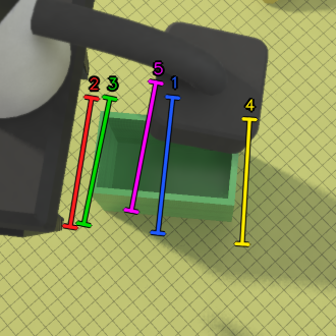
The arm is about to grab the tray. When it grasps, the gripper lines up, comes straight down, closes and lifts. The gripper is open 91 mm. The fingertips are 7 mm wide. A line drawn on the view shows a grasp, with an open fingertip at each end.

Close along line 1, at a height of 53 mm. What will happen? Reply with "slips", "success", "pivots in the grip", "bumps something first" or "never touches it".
success
